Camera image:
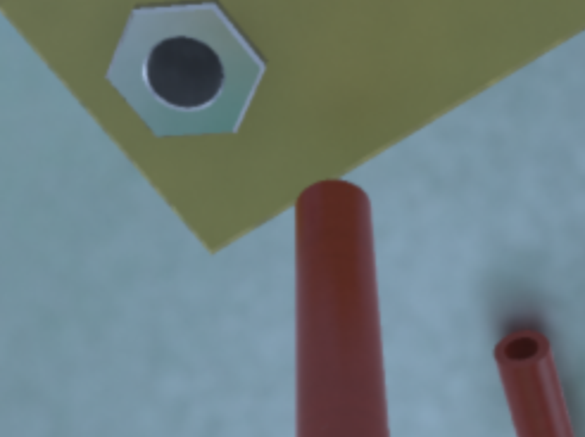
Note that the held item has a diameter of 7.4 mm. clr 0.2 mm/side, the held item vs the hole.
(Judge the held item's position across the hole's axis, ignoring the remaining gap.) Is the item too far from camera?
Yes
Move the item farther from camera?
No
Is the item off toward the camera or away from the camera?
away from the camera
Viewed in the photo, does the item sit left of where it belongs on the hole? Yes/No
No
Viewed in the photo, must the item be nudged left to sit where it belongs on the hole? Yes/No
Yes
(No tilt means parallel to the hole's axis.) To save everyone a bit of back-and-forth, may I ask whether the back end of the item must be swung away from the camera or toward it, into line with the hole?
Toward
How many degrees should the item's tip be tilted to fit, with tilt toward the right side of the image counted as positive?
8.8°
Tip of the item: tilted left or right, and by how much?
Left by 8.8°
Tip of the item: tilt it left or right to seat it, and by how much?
Right by 8.8°
